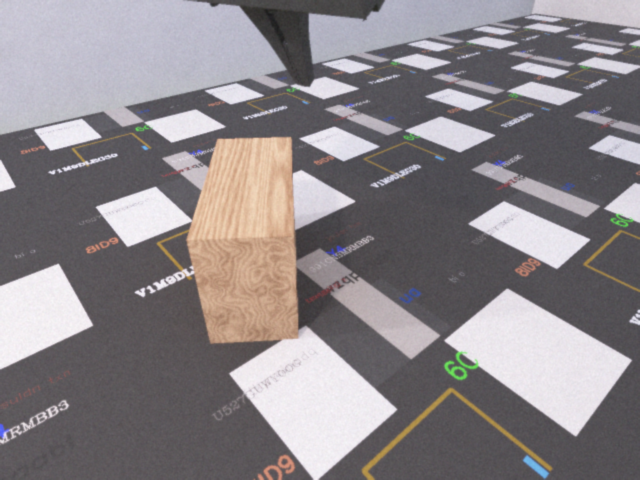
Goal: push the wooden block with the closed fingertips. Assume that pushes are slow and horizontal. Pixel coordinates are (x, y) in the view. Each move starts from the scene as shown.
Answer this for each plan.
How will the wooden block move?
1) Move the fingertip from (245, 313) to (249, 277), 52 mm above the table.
It slides along with almost no turn.
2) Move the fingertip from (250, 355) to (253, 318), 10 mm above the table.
It slides along with almost no turn.
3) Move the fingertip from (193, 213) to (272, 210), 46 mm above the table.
It slides, and turns clockwise by about 20° (seen from above).
